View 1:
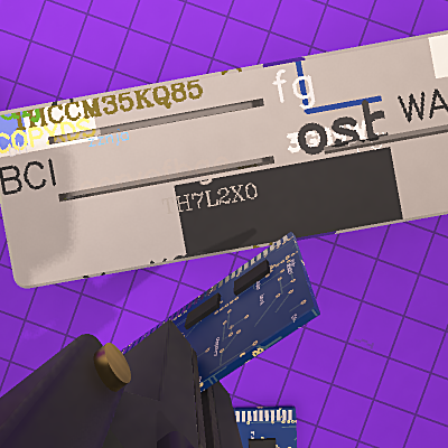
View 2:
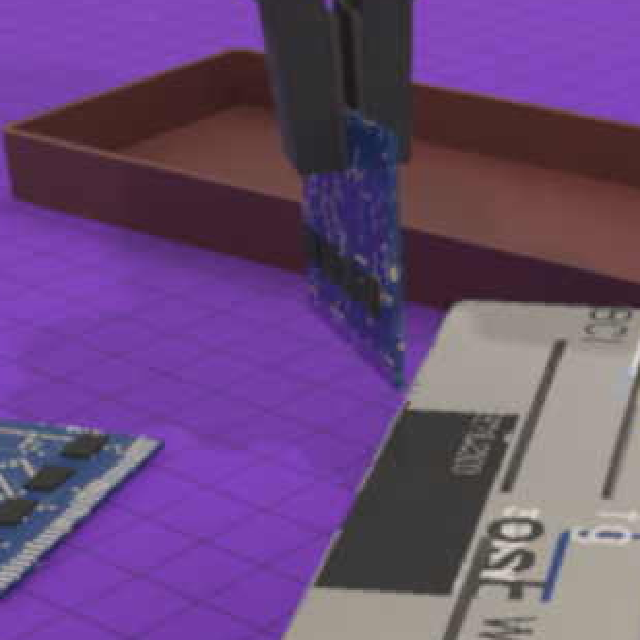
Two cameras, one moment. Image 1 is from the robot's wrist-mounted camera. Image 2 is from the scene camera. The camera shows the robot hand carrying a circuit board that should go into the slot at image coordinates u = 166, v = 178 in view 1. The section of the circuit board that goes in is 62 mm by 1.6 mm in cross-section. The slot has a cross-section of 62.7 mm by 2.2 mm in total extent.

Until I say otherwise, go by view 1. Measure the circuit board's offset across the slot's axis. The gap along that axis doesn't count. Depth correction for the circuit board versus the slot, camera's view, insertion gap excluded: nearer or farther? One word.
nearer

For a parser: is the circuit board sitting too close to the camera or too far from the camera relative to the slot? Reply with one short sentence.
It is too far from the camera.

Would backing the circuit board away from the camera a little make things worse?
Yes

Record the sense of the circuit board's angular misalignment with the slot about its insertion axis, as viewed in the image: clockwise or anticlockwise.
anticlockwise

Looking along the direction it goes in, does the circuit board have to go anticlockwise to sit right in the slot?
No

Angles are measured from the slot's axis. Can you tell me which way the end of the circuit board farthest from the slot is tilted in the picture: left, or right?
Left

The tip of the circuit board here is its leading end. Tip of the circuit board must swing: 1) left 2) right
1

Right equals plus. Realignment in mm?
-5.9 mm
